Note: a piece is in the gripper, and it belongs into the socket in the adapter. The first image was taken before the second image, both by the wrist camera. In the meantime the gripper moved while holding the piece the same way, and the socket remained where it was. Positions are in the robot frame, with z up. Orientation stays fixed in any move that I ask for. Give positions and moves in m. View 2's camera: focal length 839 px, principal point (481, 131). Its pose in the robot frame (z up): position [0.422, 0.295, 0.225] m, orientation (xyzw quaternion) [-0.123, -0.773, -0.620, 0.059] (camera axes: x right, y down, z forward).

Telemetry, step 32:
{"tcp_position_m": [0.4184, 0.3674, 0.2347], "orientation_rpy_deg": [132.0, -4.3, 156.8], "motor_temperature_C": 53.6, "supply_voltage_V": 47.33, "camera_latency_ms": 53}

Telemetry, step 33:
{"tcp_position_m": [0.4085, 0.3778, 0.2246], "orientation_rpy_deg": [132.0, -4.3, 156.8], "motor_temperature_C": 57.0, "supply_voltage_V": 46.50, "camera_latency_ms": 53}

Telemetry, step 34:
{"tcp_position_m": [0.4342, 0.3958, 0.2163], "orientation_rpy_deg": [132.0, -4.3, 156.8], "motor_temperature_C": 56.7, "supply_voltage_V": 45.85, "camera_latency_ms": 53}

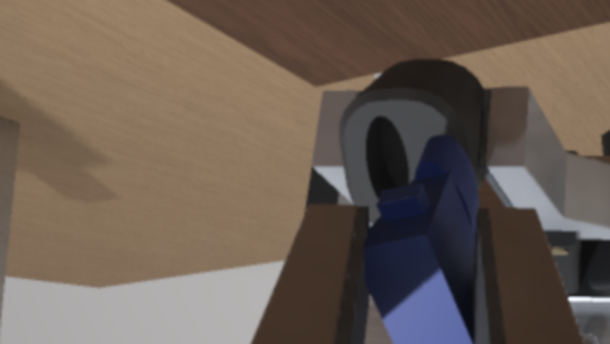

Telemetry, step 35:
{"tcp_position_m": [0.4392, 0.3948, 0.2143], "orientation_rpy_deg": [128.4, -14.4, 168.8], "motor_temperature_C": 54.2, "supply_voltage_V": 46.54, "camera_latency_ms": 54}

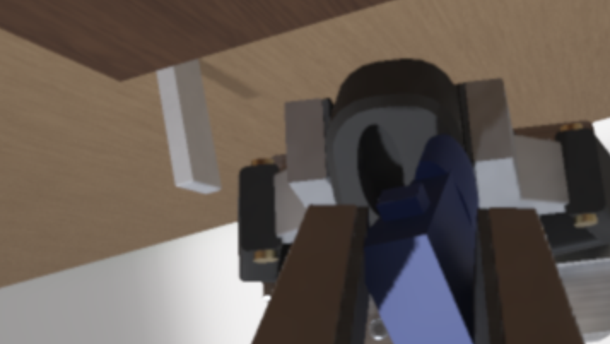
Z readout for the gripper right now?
0.2143 m

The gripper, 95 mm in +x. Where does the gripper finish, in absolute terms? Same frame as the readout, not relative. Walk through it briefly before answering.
Now at [0.4392, 0.3948, 0.2143]
Move by [0.0950, 0.0000, 0.0000]
x: 0.4392 + 0.0950 = 0.5342
y: 0.3948 + 0.0000 = 0.3948
z: 0.2143 + 0.0000 = 0.2143
Final answer: [0.5342, 0.3948, 0.2143]

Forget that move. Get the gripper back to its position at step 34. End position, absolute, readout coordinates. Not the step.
[0.4342, 0.3958, 0.2163]
